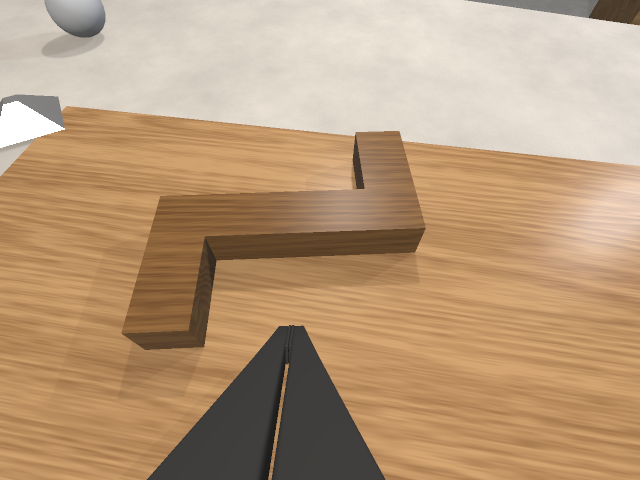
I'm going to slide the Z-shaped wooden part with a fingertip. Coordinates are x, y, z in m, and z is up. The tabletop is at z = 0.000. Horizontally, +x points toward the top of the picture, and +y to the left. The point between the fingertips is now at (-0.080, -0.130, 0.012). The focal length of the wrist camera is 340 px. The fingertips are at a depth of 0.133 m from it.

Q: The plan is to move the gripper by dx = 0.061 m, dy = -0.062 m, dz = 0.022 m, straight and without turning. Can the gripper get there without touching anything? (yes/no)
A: yes

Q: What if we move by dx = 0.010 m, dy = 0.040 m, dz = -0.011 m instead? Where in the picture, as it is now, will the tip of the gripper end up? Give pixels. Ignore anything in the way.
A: (203, 319)

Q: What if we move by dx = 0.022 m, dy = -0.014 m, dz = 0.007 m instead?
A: (327, 275)

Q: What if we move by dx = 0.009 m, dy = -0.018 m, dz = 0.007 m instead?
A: (337, 304)

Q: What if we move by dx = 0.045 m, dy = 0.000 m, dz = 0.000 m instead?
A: (296, 238)
